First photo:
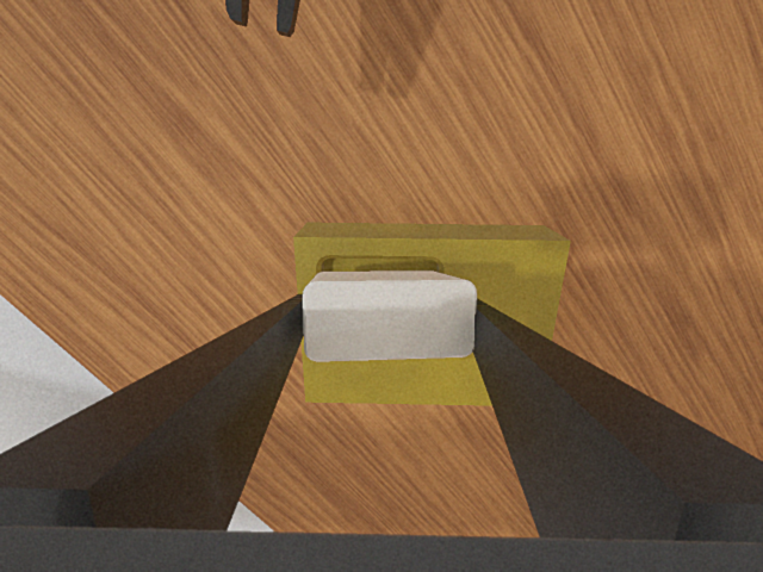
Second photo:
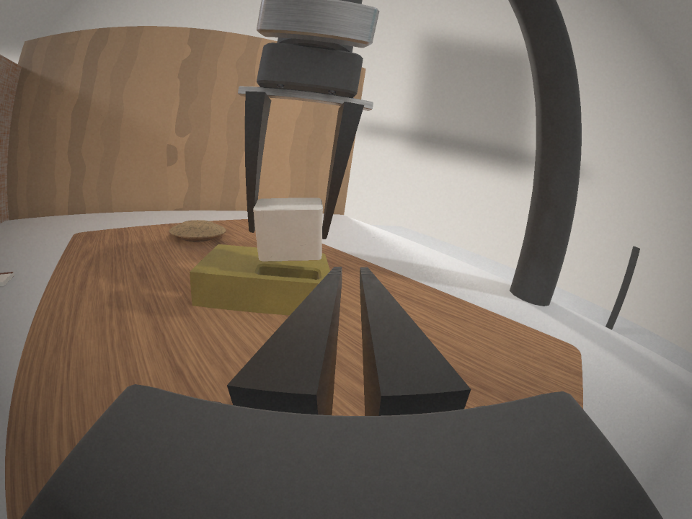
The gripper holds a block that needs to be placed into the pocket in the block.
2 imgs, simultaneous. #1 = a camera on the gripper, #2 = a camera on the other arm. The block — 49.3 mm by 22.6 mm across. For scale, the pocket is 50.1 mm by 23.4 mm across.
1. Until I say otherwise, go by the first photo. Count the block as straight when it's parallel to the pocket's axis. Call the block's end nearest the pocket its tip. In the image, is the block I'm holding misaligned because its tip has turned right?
No

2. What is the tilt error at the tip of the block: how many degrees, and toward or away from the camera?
16° away from the camera
